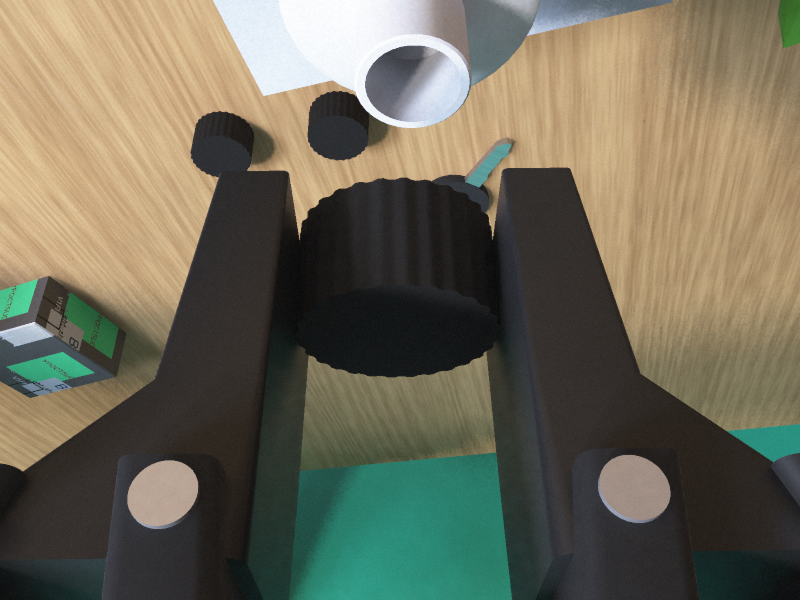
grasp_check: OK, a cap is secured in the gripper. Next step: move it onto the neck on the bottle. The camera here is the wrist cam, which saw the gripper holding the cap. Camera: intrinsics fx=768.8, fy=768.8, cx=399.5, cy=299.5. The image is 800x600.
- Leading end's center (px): (395, 237)
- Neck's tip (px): (413, 85)
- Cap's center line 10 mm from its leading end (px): (397, 318)
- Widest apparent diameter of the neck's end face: 117 px
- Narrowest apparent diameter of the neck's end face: 93 px
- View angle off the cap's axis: 56 degrees
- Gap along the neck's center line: 30 mm
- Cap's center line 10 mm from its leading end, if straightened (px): (397, 313)
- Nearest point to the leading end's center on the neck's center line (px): (419, 261)

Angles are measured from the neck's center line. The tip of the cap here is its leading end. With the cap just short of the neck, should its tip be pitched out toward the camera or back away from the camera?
Back away from the camera

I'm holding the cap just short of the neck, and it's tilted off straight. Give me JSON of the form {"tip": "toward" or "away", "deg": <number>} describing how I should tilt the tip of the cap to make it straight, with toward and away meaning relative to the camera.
{"tip": "away", "deg": 5}

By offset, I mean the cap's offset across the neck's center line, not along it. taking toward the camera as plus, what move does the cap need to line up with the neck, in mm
-4 mm

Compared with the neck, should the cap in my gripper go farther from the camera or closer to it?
It should go farther from the camera.
